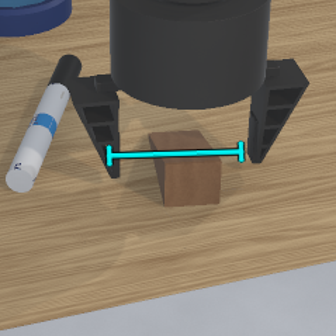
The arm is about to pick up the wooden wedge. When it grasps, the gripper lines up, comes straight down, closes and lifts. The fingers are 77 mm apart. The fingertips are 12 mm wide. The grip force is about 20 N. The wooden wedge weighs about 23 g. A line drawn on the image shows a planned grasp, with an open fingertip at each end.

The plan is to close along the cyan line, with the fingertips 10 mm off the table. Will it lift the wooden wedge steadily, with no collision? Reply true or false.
true
